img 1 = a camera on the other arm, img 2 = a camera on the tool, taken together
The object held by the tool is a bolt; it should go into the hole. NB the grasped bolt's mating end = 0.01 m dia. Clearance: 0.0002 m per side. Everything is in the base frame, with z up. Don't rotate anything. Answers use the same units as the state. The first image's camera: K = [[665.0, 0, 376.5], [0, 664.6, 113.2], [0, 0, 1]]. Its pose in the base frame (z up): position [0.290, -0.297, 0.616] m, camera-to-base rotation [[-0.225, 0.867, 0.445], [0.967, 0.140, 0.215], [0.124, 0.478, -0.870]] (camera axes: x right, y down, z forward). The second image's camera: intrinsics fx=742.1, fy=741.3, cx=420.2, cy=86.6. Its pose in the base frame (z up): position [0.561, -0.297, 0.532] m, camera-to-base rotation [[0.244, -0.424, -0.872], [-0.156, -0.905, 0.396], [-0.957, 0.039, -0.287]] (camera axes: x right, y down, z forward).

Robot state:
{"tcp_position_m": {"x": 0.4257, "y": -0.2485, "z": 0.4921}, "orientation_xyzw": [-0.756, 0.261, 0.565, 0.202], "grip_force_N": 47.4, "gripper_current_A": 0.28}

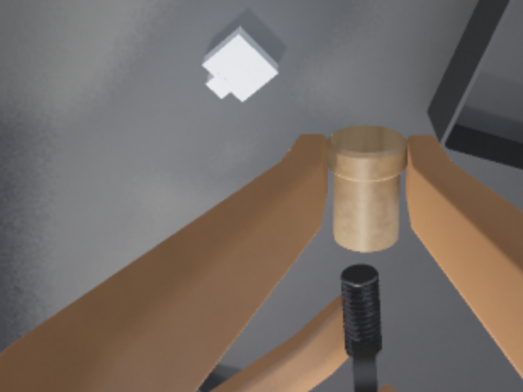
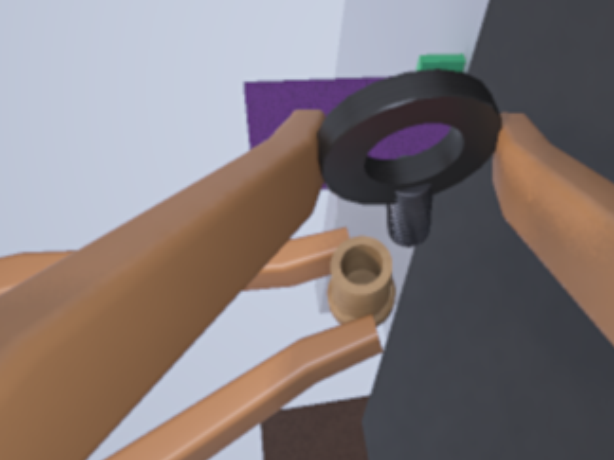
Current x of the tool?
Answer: 0.4257
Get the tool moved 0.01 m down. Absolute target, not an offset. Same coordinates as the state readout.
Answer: {"x": 0.4257, "y": -0.2485, "z": 0.4821}
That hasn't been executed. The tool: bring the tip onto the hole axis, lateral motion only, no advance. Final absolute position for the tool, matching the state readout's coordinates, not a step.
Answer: {"x": 0.4241, "y": -0.2484, "z": 0.5025}
